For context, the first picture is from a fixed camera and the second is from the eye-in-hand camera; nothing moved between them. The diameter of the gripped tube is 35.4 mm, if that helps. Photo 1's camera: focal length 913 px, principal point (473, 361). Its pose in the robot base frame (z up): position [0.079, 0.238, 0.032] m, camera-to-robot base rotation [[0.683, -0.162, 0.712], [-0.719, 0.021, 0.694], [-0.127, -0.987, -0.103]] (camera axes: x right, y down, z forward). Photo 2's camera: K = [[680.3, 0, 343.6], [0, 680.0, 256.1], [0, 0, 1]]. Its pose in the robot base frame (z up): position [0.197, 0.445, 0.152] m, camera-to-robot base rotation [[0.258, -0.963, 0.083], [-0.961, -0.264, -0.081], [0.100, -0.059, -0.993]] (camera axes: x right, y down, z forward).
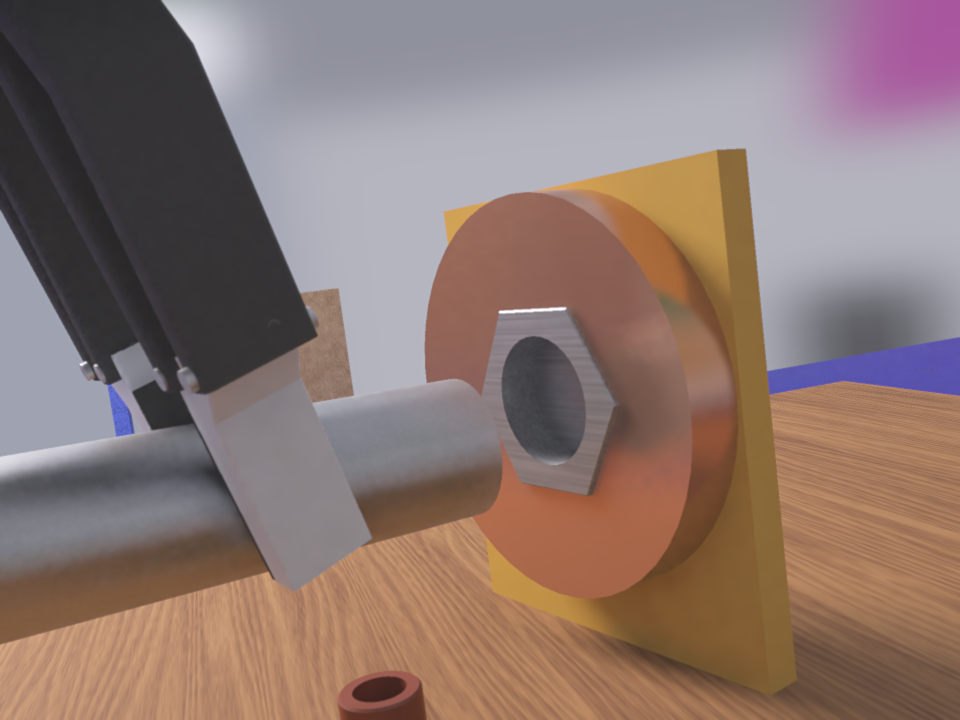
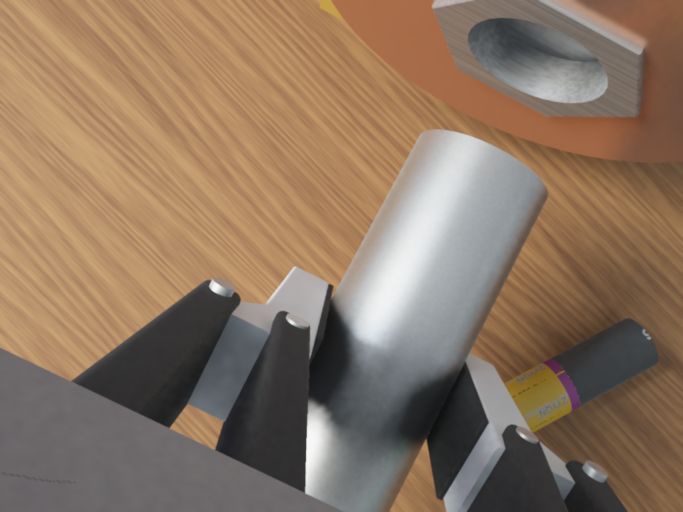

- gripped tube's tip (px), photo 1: (462, 446)
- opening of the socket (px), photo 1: (541, 400)
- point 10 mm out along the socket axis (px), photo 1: (512, 407)
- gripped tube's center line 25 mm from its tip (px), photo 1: (376, 466)
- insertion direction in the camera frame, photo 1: [0.81, -0.16, 0.56]
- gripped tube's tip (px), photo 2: (481, 168)
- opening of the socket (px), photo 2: (535, 63)
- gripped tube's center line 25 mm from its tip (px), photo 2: (436, 255)
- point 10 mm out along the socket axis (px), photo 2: (518, 98)
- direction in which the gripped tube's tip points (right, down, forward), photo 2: [0.47, -0.87, 0.13]
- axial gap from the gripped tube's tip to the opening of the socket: 27.7 mm
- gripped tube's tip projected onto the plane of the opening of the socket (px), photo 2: (527, 73)
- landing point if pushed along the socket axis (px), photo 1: (545, 425)
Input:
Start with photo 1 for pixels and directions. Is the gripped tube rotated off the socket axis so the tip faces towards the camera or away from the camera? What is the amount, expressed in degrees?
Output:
2 deg towards
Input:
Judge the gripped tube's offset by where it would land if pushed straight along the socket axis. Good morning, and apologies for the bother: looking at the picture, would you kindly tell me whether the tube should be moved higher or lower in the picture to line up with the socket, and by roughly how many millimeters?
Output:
Higher, by 6.7 mm
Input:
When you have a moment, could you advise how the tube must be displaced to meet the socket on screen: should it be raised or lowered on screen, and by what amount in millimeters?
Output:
Raised, 6.7 mm
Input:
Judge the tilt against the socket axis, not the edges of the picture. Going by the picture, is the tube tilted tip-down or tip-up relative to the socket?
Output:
tip-down
